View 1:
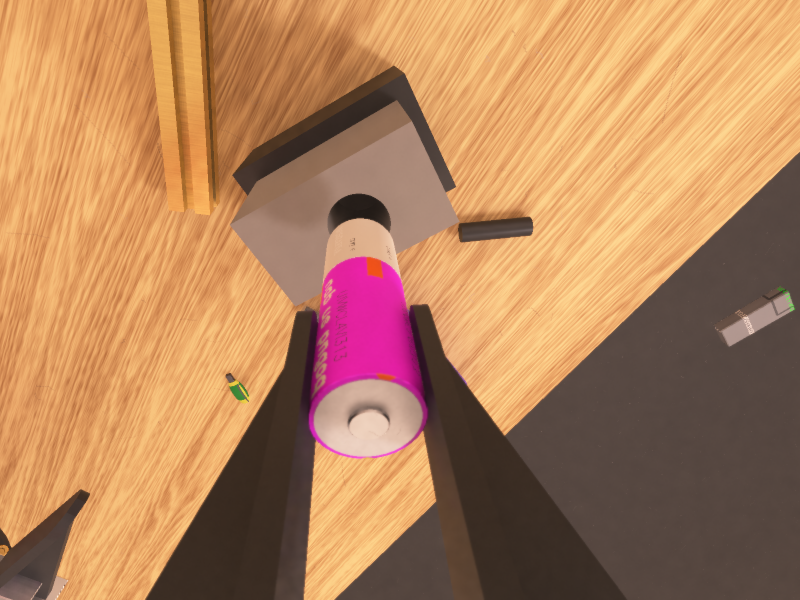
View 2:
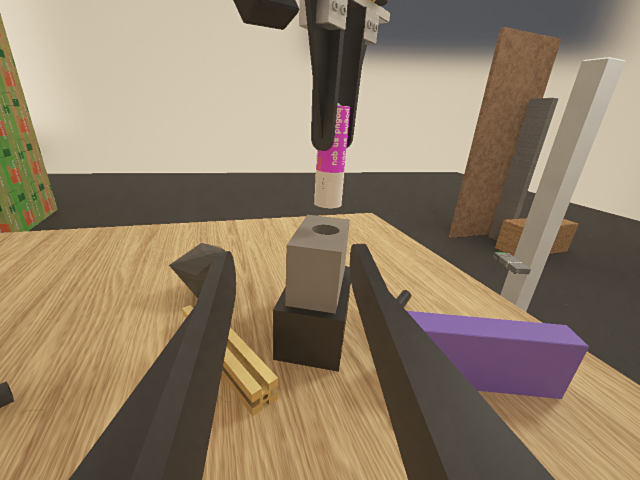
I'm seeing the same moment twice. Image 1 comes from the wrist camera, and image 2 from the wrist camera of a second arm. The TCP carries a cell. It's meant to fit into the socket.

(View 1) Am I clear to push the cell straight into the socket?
Yes. It's lined up and straight, so guide it straight in.
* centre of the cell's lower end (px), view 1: (360, 249)
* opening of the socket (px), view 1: (359, 224)
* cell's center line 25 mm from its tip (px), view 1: (362, 290)
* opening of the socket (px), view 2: (325, 229)
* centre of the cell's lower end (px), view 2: (327, 204)
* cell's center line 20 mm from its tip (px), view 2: (329, 178)
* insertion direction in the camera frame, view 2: [-0.06, 0.92, 0.39]
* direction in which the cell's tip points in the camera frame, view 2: [-0.06, 0.92, 0.39]
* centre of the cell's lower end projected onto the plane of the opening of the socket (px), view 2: (325, 229)
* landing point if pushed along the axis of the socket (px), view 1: (359, 224)
